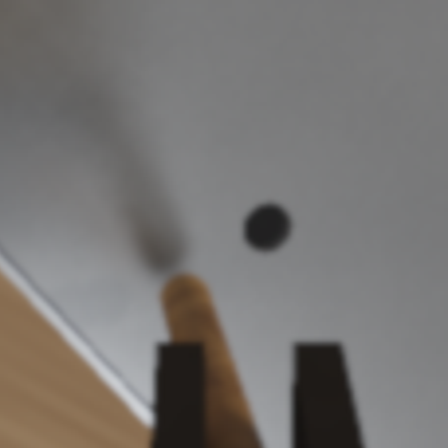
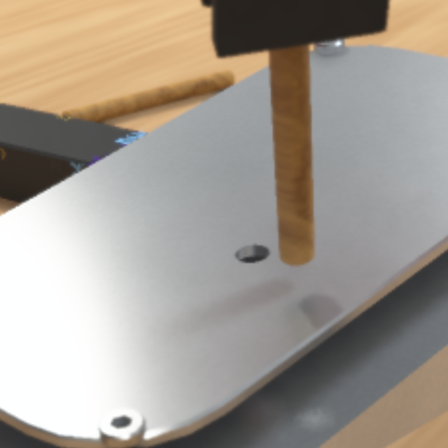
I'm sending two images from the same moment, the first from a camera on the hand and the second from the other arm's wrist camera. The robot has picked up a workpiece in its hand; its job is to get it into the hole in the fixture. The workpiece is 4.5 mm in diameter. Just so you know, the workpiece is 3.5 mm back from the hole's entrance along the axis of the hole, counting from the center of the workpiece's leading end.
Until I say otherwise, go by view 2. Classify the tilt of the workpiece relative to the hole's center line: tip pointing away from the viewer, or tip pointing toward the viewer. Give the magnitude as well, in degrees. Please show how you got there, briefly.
If it were straight, the workpiece would be seen about 60° from end-on
It's seen about 50° from end-on
Its rear end leans 60 - 50 = 10° toward the viewer, so its tip points away from the viewer
=> Away, 10 deg
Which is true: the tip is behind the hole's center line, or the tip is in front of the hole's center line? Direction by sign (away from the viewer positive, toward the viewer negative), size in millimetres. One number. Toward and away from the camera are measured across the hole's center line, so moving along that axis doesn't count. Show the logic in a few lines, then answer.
View 2: tip at (297, 257), hole at (252, 253)
View 1: tip at (184, 295), hole at (267, 227)
Let g be the gap along the axis, d the offset away from view 2's camera, and s the offset to the right in view 2
s ≈ 5.8 mm
In view 2 it looks -1.1 mm out along the axis: 0.87 g + 0.5 d - 0.01 s = -1.1
In view 1 it looks 9.4 mm across the axis (down is positive): -0.59 d + 0.81 s = 9.4
Solving: g = 3.4 mm, d = -8.0 mm
=> -8.0
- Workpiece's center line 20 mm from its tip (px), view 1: (210, 380)
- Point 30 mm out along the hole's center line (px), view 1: (396, 348)
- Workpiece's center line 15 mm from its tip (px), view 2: (293, 160)
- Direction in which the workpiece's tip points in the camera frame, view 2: [0.16, 0.65, 0.75]
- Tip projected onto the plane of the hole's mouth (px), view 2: (298, 281)
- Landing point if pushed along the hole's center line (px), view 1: (174, 282)
